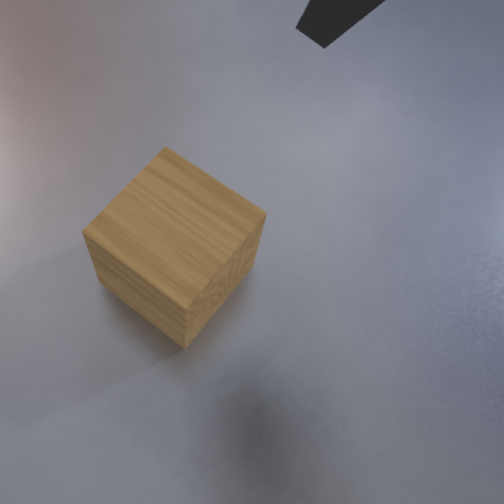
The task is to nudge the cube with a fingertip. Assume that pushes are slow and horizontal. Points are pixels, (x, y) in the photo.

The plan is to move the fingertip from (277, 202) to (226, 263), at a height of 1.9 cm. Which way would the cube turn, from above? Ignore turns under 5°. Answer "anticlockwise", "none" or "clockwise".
clockwise
